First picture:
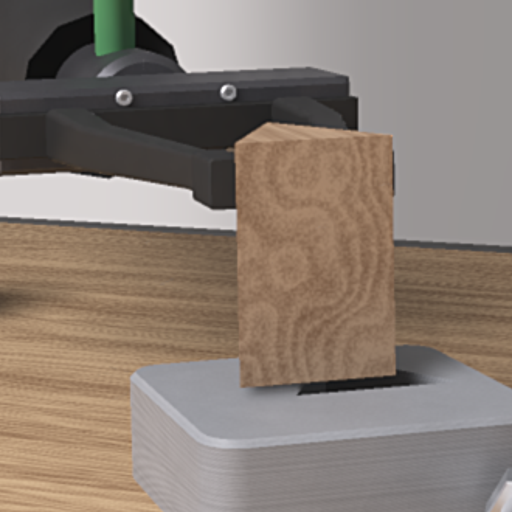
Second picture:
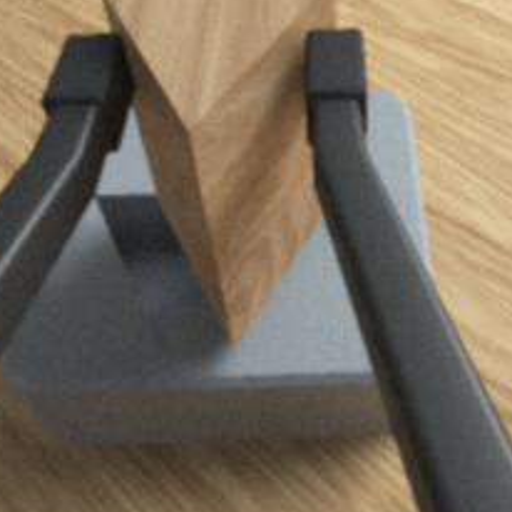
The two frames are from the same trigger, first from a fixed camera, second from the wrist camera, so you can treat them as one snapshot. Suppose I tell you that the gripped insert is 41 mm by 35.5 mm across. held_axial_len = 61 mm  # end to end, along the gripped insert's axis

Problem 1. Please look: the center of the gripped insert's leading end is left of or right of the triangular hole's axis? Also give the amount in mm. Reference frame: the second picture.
Right, 13 mm
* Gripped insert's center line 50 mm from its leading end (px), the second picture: (216, 69)
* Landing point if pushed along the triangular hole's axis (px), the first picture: (302, 379)
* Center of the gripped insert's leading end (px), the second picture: (244, 241)
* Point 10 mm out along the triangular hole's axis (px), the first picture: (358, 338)
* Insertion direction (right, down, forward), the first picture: [0.03, 1.00, 0.05]
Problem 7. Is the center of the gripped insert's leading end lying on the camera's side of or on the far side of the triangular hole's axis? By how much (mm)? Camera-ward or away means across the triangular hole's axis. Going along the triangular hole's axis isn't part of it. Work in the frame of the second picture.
Camera's side, 7 mm
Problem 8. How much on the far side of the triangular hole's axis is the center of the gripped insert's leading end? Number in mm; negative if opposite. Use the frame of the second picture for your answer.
-7
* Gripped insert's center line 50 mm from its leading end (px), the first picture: (298, 175)
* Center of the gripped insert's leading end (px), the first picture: (302, 369)
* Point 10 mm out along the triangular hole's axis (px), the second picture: (172, 212)
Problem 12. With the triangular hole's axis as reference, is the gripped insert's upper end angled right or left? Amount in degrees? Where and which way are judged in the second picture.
Right, 0.3°
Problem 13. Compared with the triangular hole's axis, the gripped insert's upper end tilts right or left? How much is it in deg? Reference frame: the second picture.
Right, 0.3°
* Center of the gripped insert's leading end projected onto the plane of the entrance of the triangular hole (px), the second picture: (245, 248)
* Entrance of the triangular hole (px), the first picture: (359, 376)
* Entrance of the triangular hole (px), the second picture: (179, 239)
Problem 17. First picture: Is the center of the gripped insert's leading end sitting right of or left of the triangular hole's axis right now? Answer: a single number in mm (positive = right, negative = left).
-15
